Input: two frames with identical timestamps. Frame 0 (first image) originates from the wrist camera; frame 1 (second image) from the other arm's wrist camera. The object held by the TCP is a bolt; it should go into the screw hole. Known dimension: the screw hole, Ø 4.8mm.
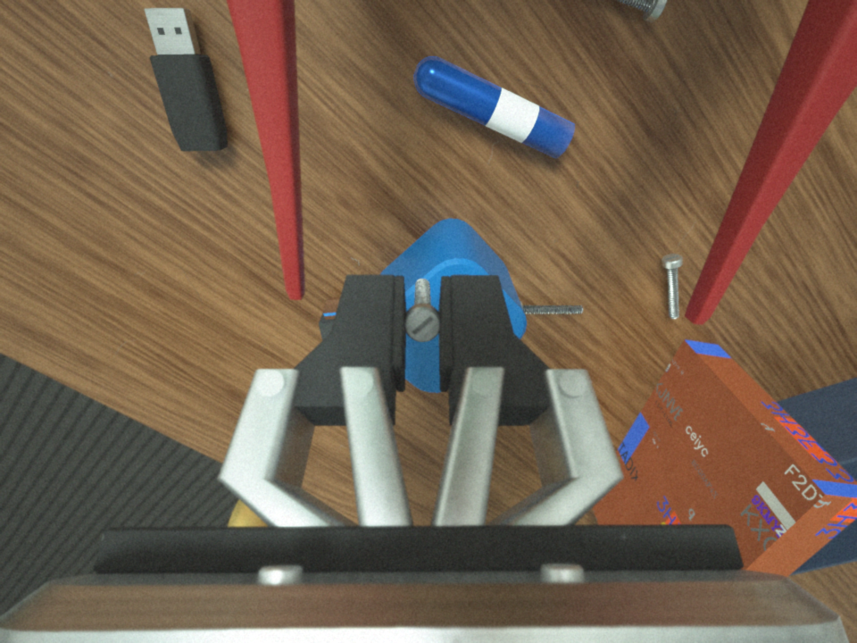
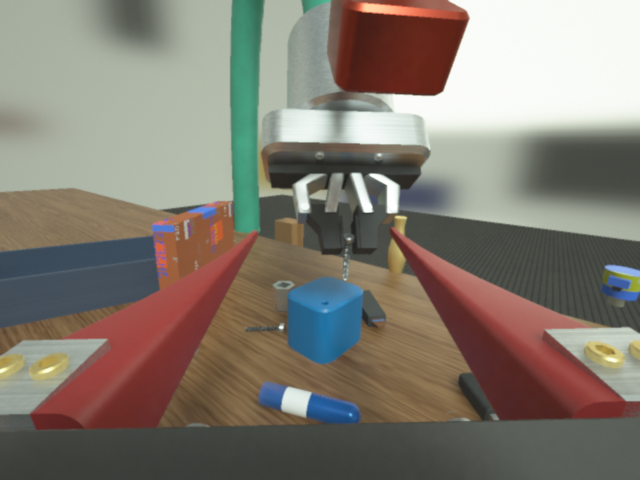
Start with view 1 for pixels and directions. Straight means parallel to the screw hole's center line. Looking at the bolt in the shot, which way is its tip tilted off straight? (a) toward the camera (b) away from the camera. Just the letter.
b
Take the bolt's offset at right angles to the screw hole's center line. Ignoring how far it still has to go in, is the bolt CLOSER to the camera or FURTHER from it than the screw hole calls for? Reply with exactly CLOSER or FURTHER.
CLOSER
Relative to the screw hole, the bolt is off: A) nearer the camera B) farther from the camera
A
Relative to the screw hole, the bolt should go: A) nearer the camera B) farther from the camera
B
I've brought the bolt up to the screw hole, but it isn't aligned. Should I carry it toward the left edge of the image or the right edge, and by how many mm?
The right edge, 9.7 mm
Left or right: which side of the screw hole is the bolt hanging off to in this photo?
left
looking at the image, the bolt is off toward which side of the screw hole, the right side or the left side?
the left side
